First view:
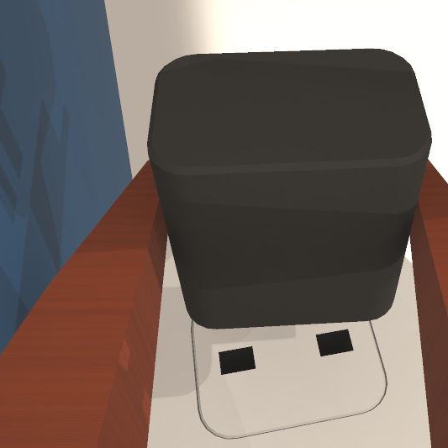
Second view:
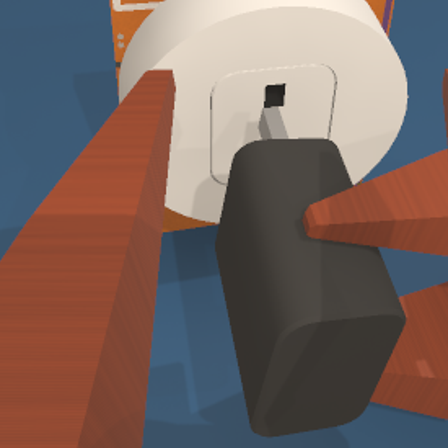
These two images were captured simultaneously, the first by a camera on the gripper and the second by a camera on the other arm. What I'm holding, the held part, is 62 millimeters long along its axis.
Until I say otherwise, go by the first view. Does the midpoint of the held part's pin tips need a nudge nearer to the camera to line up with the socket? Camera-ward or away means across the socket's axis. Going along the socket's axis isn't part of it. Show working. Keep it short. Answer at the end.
The first view: tip at (289, 310), socket at (286, 351)
The second view: tip at (260, 149), socket at (272, 127)
Let g be the gap along the axis, d the offset away from the first view's camera, and s the offset to the right in the first view
s ≈ 0.7 mm
In the first view it looks 8.6 mm out along the axis: 0.42 g + 0.91 d - 0.01 s = 8.6
In the second view it looks 4.1 mm out along the axis: 0.71 g - 0.31 d - 0.64 s = 4.1
Solving: g = 8.8 mm, d = 5.4 mm
Answer: yes

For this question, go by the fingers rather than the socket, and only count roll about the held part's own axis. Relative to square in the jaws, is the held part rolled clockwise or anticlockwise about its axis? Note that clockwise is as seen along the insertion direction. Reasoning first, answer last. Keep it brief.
Across its tip, its midline runs from (223, 313) to (353, 306)
Square in the fingers, that would run from (224, 310) to (354, 309)
So it's rolled about 3° anticlockwise
Answer: anticlockwise

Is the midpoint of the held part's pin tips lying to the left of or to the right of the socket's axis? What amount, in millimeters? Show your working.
Tip at (289, 310), socket at (286, 351)
Gap along the axis ≈ 8.8 mm
Pushed straight in, it lands at (289, 328)
Its miss has a component of 3.1 px to the right
Scale that way ≈ 4.45 px/mm
Offset = 3.1 / 4.45 = 0.7 mm
Answer: right, 0.7 mm

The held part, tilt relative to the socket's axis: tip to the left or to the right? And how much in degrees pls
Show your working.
Tip at (289, 310)
50 mm back along its center line: (288, 158)
If it were straight, that would be at (288, 158)
The difference has a component of 0.0 px to the left
At about 6.25 px/mm, that's 0.0 / 6.25 = 0.0 mm
Its back end leans asin(0.0 / 50) = 0° that way
Answer: 0°

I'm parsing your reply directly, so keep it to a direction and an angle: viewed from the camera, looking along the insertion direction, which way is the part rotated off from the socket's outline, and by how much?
clockwise 7°

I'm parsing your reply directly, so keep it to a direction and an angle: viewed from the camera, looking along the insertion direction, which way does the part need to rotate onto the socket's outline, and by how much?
counterclockwise 7°

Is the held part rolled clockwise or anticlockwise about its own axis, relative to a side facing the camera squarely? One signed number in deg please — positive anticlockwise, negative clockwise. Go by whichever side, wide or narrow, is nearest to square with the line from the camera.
3
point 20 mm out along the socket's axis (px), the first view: (285, 307)
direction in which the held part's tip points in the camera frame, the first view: [-0.01, 0.67, 0.74]
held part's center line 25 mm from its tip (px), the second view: (282, 226)
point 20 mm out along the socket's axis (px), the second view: (290, 183)
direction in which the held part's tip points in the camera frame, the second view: [-0.27, -0.60, 0.75]
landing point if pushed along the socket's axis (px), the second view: (253, 125)

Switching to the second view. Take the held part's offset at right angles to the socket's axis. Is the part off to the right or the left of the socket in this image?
The left
